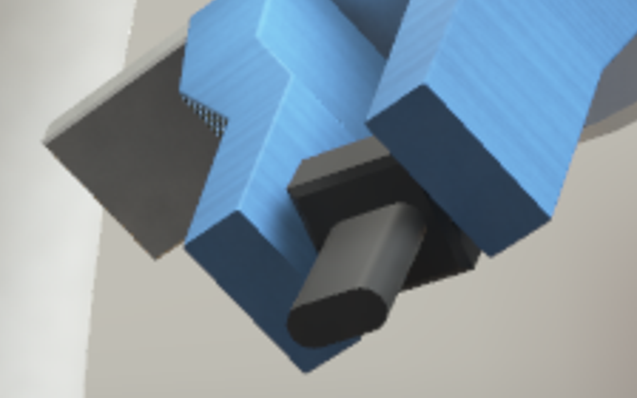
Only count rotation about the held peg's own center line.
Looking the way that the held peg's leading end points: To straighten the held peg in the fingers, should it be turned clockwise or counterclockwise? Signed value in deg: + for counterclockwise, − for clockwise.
-15.6
